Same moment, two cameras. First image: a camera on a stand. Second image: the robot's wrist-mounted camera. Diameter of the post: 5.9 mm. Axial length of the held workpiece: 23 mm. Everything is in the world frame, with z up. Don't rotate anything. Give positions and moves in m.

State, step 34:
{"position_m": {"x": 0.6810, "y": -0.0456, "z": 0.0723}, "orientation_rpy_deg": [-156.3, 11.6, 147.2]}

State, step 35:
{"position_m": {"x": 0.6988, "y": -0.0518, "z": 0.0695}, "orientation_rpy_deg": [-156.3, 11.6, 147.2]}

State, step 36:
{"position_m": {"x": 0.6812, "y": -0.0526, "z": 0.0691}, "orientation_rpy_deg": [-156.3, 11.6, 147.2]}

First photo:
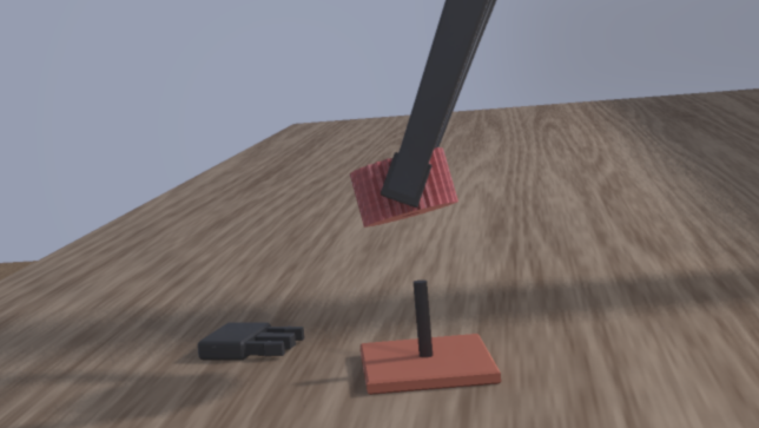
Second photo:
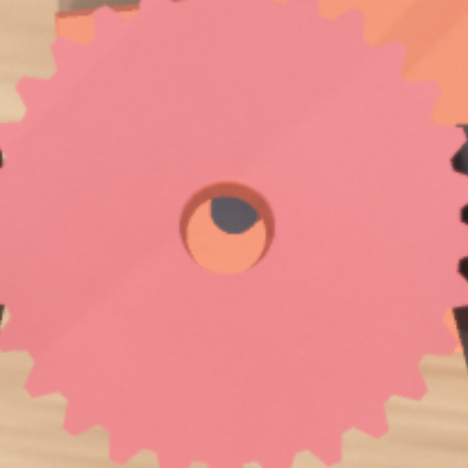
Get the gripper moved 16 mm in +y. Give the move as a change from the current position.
{"x": 0.0000, "y": 0.0160, "z": 0.0000}
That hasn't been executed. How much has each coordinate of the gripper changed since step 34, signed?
{"x": 0.0002, "y": -0.0070, "z": -0.0032}
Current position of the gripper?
{"x": 0.6812, "y": -0.0526, "z": 0.0691}
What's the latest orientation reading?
[-156.3, 11.6, 147.2]
